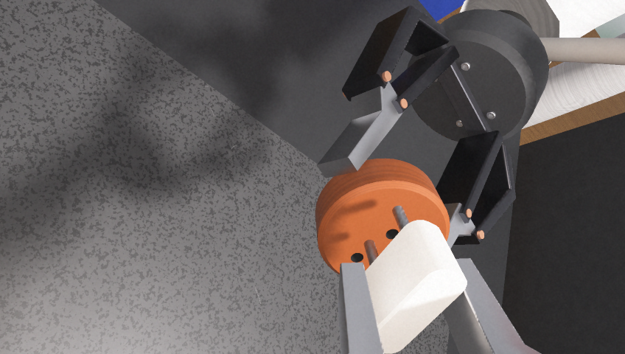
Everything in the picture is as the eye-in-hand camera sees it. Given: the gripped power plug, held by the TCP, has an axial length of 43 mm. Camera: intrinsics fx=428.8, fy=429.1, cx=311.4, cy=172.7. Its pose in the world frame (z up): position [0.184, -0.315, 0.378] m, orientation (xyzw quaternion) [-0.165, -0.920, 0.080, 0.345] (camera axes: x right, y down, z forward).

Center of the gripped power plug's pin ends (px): (382,226)
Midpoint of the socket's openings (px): (374,246)
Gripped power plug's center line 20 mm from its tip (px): (395,262)
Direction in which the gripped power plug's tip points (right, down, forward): [-0.09, -0.54, 0.84]
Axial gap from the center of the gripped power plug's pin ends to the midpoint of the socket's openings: 7.8 mm
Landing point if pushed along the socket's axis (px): (379,214)
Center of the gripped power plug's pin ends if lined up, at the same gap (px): (377,258)
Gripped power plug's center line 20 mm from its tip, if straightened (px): (393,262)
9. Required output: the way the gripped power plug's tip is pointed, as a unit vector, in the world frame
[-0.62, -0.56, -0.54]
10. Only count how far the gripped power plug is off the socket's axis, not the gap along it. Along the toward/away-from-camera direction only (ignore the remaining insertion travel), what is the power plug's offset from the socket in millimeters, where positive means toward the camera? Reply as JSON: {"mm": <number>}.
{"mm": 16.1}
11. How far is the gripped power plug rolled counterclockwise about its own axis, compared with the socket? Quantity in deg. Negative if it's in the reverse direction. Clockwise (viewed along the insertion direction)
17.3
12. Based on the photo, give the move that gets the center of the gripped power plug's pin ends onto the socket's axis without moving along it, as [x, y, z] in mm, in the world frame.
[-1.8, 13.0, -10.8]
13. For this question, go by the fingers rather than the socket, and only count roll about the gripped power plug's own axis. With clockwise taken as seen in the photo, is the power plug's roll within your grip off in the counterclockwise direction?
No
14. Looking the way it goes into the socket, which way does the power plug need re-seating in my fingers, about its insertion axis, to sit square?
Counterclockwise
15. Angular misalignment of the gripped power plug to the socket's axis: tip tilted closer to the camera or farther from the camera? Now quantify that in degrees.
1.6° closer
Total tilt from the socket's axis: 2.5°
